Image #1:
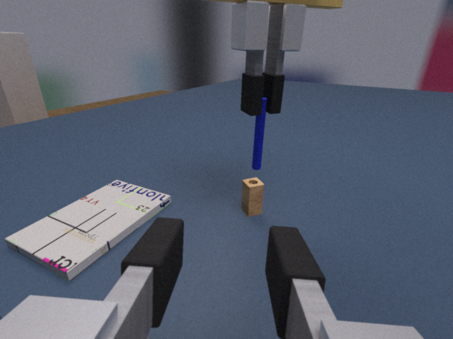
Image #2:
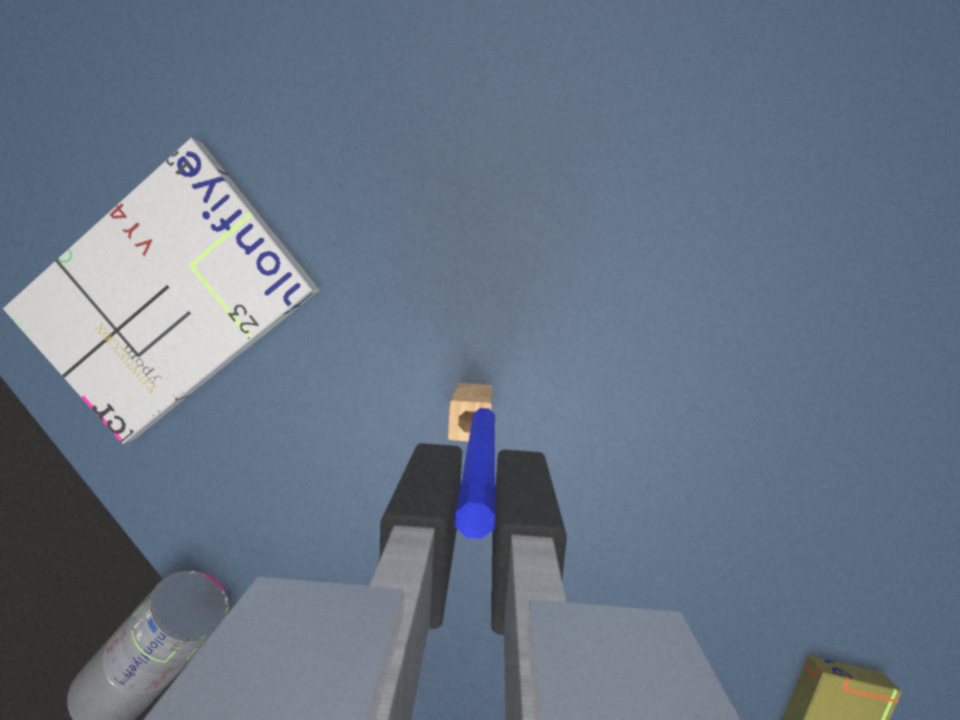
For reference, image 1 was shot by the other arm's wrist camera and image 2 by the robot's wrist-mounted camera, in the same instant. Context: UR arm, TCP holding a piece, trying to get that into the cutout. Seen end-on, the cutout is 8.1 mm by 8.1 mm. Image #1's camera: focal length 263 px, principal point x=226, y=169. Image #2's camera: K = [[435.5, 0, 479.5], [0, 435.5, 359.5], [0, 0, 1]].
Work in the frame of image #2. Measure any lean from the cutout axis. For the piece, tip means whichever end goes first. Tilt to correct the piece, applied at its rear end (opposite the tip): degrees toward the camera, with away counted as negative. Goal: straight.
2°
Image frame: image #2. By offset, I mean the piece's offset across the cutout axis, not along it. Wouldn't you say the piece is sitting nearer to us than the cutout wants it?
Yes
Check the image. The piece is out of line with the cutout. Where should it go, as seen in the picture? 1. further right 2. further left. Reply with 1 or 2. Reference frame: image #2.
2
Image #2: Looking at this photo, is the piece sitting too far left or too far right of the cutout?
It's sitting too far right.
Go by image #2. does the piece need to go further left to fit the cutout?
yes
